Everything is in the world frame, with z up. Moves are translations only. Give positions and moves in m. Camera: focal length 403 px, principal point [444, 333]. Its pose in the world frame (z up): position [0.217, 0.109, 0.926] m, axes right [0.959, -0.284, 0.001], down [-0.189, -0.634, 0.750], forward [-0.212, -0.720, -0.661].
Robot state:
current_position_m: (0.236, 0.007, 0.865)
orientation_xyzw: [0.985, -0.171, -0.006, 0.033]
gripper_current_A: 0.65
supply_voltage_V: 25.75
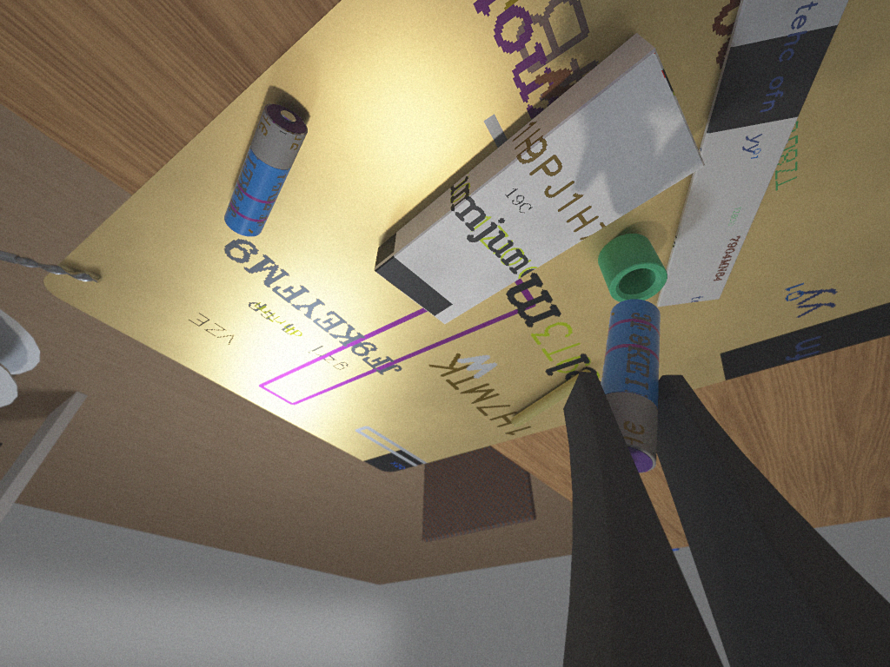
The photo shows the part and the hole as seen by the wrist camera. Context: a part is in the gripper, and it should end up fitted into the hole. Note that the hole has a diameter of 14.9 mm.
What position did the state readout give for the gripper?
(0.236, 0.007, 0.865)

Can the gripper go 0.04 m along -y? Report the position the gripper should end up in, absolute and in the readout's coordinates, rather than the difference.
(0.236, -0.033, 0.865)

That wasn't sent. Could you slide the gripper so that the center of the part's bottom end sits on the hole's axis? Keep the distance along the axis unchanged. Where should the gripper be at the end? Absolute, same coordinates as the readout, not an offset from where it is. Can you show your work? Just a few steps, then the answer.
Now at (0.236, 0.007, 0.865)
Move by (0.015, -0.029, 0.000)
x: 0.236 + 0.015 = 0.251
y: 0.007 - 0.029 = -0.022
z: 0.865 + 0.000 = 0.865
So: (0.251, -0.022, 0.865)

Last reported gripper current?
0.65 A
